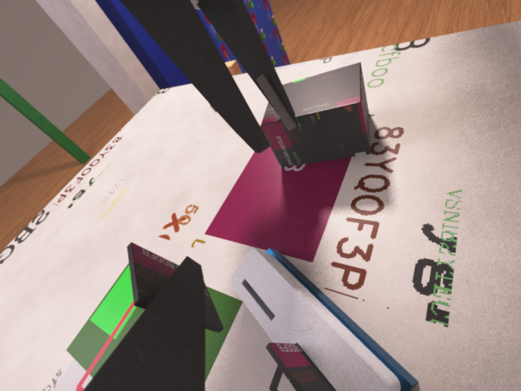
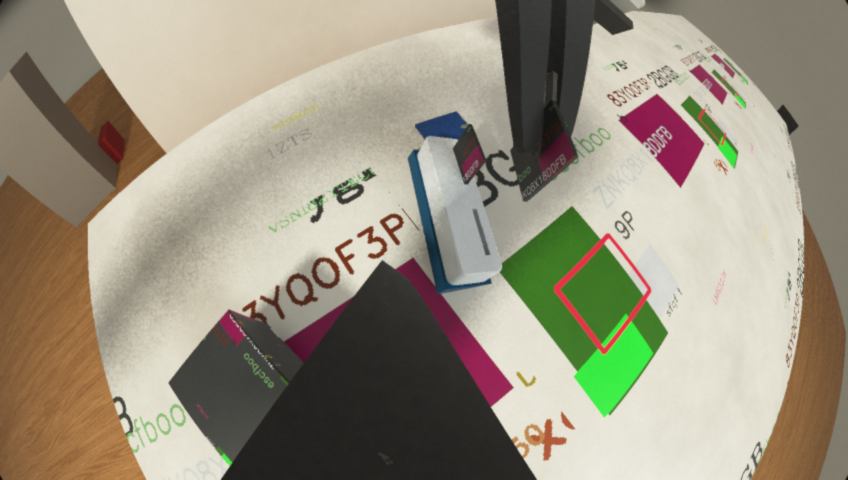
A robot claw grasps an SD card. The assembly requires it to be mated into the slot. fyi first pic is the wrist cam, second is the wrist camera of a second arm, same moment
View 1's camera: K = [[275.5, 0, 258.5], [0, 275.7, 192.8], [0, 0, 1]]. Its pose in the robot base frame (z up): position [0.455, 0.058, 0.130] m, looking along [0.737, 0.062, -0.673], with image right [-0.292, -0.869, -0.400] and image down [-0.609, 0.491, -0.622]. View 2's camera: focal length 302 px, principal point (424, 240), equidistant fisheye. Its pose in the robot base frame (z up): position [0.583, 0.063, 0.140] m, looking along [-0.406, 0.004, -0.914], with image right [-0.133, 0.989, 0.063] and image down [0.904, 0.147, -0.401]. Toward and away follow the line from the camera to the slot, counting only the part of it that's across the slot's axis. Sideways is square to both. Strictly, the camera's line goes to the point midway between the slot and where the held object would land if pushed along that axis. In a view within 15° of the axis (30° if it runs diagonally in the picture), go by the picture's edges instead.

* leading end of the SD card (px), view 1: (210, 302)
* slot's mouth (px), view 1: (257, 298)
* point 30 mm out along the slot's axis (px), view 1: (210, 287)
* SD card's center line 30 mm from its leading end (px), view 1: (138, 272)
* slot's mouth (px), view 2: (480, 230)
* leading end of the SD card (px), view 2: (518, 175)
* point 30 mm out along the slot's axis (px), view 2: (517, 196)
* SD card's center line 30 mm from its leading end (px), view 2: (561, 129)
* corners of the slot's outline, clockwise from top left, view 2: (471, 208), (476, 208), (490, 254), (485, 254)
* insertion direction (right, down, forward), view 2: [-0.34, 0.43, 0.84]
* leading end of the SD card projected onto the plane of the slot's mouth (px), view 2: (478, 216)
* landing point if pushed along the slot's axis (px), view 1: (265, 312)
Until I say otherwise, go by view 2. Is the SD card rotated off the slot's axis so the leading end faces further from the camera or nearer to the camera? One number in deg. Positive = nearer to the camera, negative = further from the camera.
-8
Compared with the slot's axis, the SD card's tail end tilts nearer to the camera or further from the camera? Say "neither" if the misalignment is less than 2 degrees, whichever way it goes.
nearer
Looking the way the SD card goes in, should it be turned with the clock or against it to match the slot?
Against it
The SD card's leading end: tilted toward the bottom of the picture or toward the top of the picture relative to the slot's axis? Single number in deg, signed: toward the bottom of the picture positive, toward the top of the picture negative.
0
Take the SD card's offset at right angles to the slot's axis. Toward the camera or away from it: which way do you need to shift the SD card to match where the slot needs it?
Toward
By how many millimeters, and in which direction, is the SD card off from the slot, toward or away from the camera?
5.2 mm away from the camera
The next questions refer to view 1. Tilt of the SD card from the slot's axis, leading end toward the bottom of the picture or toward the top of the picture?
down
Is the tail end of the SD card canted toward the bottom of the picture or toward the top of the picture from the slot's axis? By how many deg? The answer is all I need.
up, 8 degrees
